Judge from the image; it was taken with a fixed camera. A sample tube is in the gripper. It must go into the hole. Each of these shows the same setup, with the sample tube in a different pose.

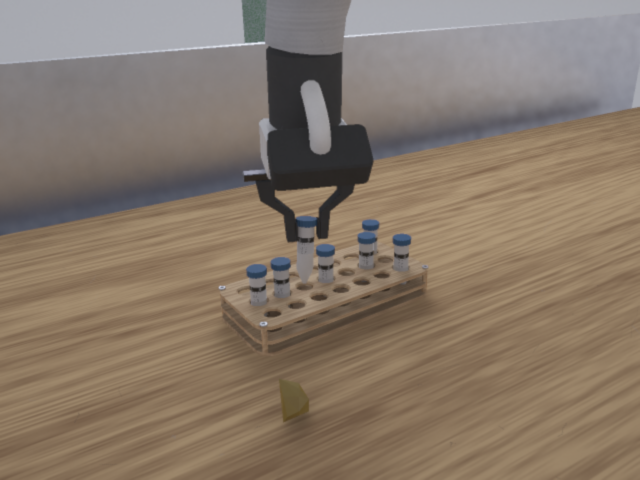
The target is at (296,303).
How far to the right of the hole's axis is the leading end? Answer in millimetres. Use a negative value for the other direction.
7.9

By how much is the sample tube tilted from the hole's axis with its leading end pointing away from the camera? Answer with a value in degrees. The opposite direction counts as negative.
-7

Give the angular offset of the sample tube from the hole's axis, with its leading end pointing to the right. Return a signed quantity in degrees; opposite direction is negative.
-4
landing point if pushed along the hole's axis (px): (305,302)
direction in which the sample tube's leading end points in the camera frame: [-0.04, 0.96, 0.29]
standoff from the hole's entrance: 19.7 mm

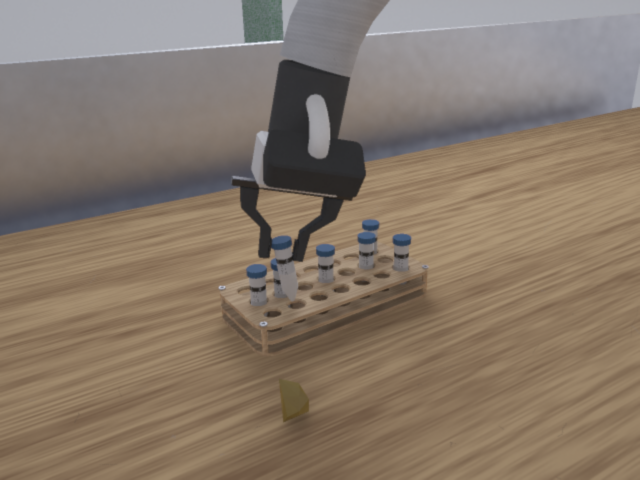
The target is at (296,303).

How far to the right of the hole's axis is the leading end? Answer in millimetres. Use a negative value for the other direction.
-2.9

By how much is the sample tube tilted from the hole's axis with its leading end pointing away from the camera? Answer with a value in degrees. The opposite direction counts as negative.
-2

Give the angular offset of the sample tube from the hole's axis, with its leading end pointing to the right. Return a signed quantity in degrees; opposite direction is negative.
8
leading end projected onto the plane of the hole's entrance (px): (293,305)
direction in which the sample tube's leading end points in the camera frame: [0.16, 0.92, 0.37]
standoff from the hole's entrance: 5.1 mm

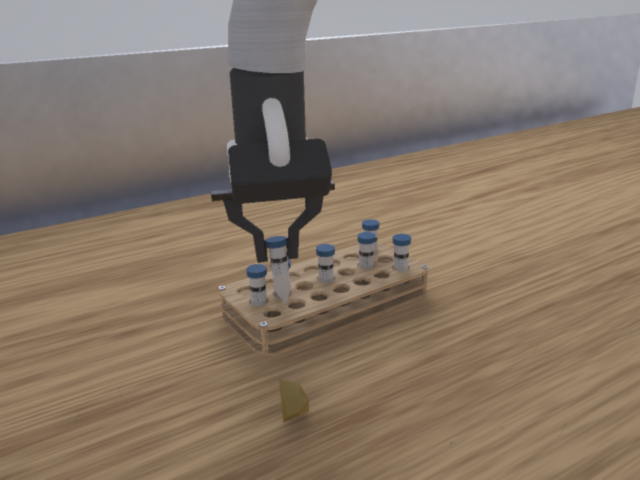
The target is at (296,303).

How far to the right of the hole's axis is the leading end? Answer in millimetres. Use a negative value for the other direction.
-9.8

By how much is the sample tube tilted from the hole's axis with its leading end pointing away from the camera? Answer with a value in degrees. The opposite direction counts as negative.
-7

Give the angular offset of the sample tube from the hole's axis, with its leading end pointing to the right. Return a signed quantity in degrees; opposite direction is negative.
5
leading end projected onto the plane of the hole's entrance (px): (285,305)
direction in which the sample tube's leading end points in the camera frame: [0.12, 0.95, 0.28]
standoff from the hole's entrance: 3.5 mm

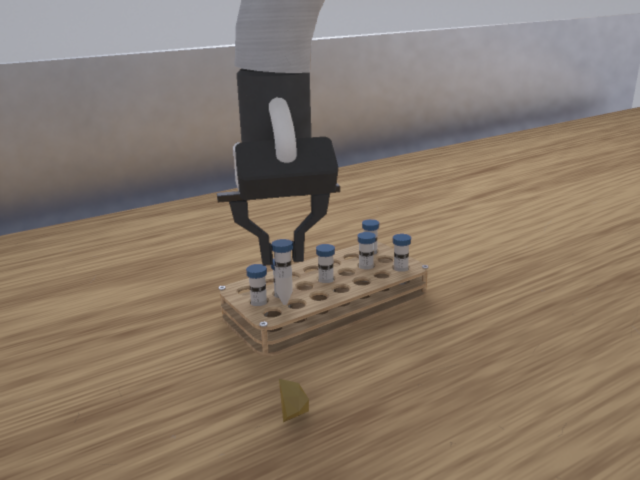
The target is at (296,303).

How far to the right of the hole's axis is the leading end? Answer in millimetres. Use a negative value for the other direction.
-9.8

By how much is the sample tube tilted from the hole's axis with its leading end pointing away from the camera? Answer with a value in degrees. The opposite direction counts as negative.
-2

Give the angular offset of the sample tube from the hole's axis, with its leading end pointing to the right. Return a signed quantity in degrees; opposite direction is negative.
0
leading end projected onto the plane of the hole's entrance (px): (285,305)
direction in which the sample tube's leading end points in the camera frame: [0.02, 0.93, 0.36]
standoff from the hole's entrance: 1.0 mm

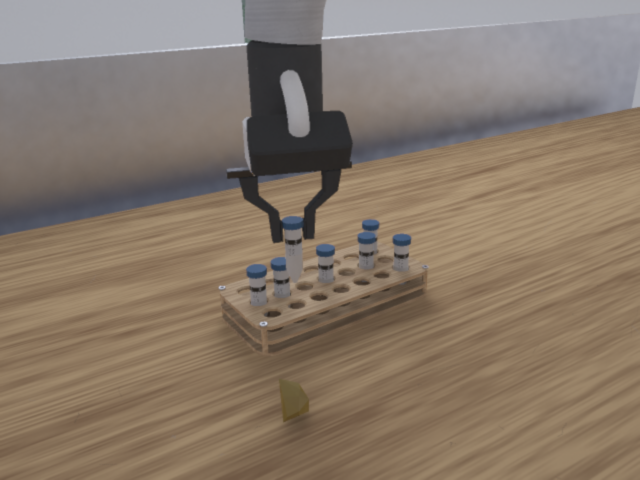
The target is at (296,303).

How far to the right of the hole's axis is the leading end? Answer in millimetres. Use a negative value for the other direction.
0.0

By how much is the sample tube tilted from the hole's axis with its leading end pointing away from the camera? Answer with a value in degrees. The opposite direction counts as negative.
0

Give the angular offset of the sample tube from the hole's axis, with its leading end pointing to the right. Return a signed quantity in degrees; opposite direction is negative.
0
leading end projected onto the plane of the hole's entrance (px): (296,303)
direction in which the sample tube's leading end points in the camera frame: [0.03, 0.92, 0.40]
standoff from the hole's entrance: 21.4 mm

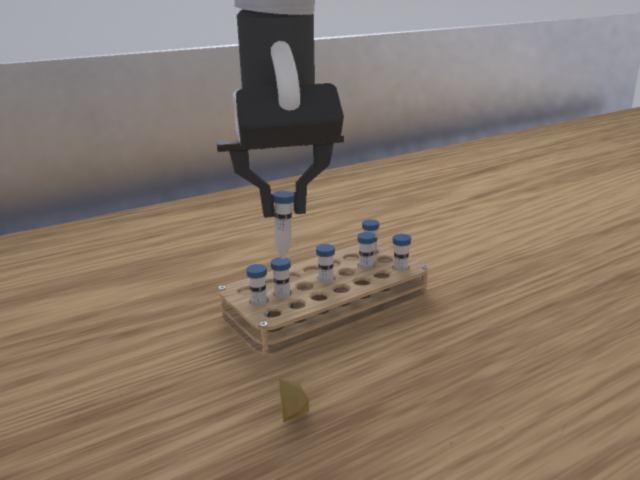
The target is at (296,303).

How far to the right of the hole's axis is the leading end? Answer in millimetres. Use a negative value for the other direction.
-9.7

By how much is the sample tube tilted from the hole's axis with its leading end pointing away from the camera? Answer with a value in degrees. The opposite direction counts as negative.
0

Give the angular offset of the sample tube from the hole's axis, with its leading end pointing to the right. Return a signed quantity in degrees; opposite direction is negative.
-4
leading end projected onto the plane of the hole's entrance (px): (285,301)
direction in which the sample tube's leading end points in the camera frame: [-0.04, 0.92, 0.38]
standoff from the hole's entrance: 42.6 mm

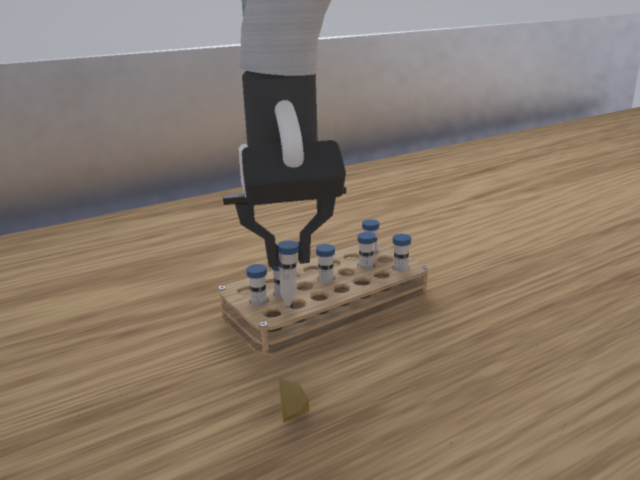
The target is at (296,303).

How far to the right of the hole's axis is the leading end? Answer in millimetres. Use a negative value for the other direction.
-7.2

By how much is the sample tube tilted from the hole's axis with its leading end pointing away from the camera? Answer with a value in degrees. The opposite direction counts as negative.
0

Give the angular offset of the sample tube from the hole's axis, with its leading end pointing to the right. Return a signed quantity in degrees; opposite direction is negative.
-3
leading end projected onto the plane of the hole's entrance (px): (288,305)
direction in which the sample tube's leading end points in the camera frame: [-0.02, 0.92, 0.39]
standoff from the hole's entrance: 0.2 mm

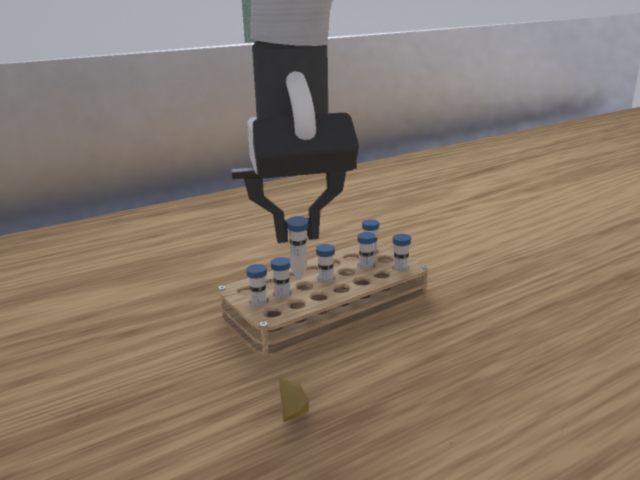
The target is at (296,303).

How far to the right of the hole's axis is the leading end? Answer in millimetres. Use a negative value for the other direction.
3.3

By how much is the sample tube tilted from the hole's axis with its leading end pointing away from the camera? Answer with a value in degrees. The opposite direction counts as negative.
7

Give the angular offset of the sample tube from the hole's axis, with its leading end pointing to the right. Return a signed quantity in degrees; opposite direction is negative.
-1
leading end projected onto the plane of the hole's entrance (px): (299,300)
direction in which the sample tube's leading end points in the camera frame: [0.00, 0.86, 0.50]
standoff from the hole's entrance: 21.4 mm
